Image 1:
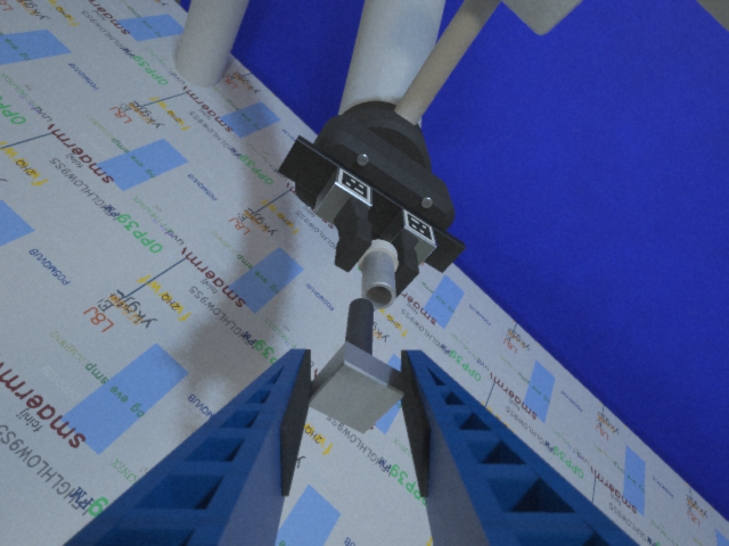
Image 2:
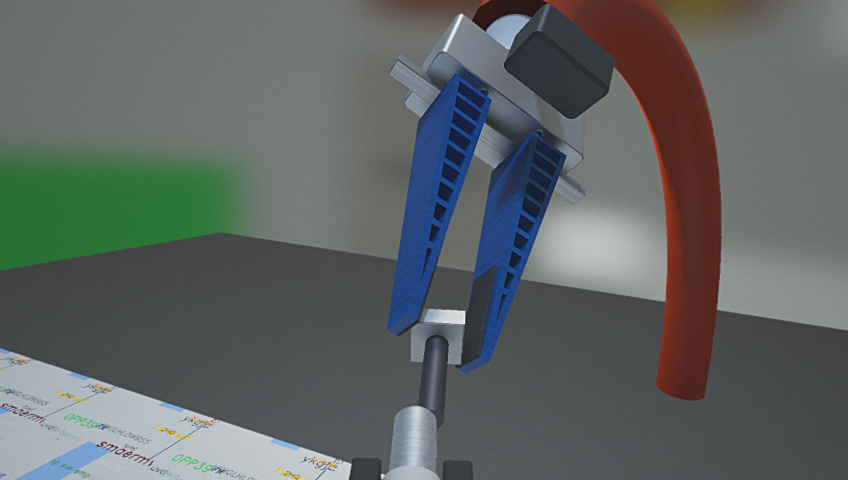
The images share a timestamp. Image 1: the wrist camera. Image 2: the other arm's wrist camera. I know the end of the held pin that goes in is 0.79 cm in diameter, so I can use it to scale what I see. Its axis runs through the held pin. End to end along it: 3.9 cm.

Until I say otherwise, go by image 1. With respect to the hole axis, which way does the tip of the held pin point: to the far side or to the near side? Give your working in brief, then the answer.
If it were straight, the held pin would be seen about 38° from end-on
It's seen about 34° from end-on
Its tail end leans 38 - 34 = 4° to the near side, so its tip points to the far side
=> far side

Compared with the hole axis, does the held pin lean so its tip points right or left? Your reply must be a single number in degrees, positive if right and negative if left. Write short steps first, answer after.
Tip at (361, 308)
30 mm back along its center line: (356, 374)
If it were straight, that would be at (358, 379)
The difference has a component of 2.4 px left
At about 3.87 px/mm, that's 2.4 / 3.87 = 0.6 mm
Its tail end leans asin(0.6 / 30) = 1° that way, so its tip points right
=> +1

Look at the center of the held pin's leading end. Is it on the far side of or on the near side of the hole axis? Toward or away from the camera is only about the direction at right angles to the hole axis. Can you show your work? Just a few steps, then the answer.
Image 1: tip at (361, 308), hole at (378, 296)
Image 2: tip at (429, 419), hole at (415, 420)
Let g be the gap along the axis, d the offset away from image 1's camera, and s the offset to the right in image 1
s ≈ -5.5 mm
In image 1 it looks 3.6 mm out along the axis: 0.6 g + 0.8 d + 0.03 s = 3.6
In image 2 it looks 0.5 mm out along the axis: 0.72 g - 0.58 d + 0.37 s = 0.5
Solving: g = 4.6 mm, d = 1.3 mm
=> far side

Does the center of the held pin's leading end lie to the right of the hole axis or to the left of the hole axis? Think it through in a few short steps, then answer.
Tip at (361, 308), hole at (378, 296)
Gap along the axis ≈ 4.5 mm
Pushed straight in, it lands at (361, 299)
Its miss has a component of 17.0 px left
Scale that way ≈ 3.12 px/mm
Offset = 17.0 / 3.12 = 5.4 mm
=> left
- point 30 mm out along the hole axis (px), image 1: (379, 364)
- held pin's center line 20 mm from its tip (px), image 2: (434, 368)
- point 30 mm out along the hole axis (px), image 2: (419, 348)
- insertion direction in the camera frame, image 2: [-0.01, 0.43, -0.90]
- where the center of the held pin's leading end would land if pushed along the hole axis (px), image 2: (429, 432)

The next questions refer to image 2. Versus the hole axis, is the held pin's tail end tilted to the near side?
yes

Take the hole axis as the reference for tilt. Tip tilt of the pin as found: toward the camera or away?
As found, the tip is tilted 3° away from the camera.
